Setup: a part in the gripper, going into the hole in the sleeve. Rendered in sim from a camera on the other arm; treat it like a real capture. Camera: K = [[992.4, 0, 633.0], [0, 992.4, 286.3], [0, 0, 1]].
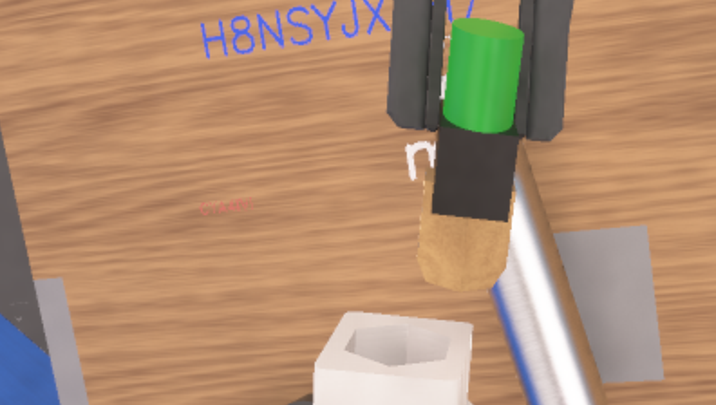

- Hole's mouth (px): (399, 343)
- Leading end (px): (458, 278)
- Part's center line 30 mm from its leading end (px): (480, 90)
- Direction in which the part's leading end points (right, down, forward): [-0.17, 0.93, 0.34]
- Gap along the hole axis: 12.4 mm
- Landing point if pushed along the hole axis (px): (453, 349)
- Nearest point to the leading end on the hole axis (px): (403, 271)
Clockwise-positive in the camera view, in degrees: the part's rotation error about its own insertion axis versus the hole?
-7°
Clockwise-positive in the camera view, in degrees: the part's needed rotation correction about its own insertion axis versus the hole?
7°
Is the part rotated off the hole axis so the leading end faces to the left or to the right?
Left
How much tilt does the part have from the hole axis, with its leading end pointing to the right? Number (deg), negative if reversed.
-2
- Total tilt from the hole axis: 3 degrees
